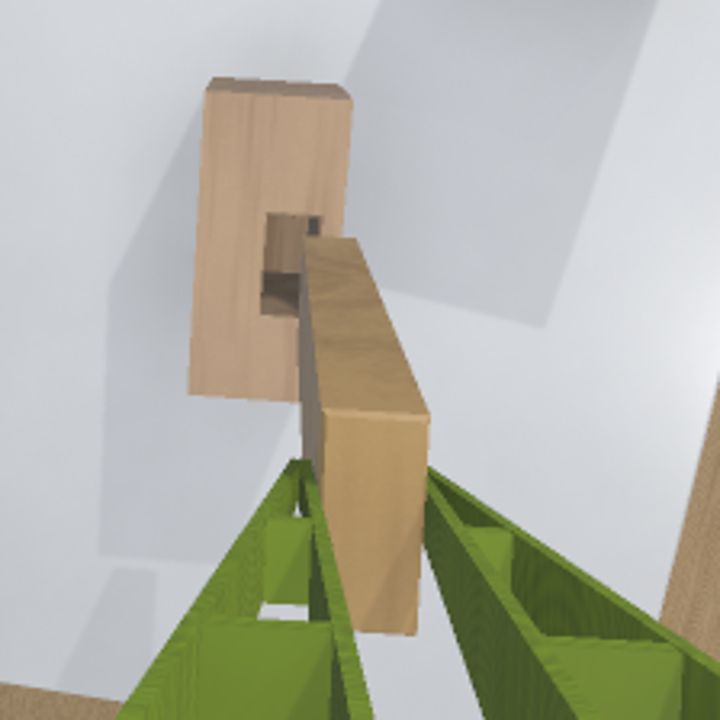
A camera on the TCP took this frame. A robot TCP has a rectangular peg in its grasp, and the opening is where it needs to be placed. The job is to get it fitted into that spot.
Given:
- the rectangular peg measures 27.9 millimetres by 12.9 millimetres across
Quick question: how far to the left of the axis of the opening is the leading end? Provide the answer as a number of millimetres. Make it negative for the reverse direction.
-8.7

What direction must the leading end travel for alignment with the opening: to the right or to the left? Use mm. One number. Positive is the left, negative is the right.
8.7

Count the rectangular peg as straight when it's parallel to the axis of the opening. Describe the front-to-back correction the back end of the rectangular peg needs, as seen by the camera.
Leaning away from the camera

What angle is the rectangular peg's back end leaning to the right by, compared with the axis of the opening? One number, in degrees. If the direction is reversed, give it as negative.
-0.5

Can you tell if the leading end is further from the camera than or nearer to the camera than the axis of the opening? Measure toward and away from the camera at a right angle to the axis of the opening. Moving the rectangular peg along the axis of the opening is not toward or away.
Nearer

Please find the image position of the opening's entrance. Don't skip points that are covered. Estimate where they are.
(289, 267)

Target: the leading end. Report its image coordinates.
(326, 292)

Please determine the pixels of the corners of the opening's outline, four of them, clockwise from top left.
(266, 215), (319, 218), (311, 319), (259, 316)

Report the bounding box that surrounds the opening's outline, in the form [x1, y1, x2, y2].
[259, 215, 319, 319]

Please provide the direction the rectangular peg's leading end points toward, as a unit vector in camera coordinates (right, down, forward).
[0.07, -0.10, 0.99]

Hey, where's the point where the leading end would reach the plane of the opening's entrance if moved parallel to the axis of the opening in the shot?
(318, 254)

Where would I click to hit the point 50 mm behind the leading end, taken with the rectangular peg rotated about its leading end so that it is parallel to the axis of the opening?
(343, 374)
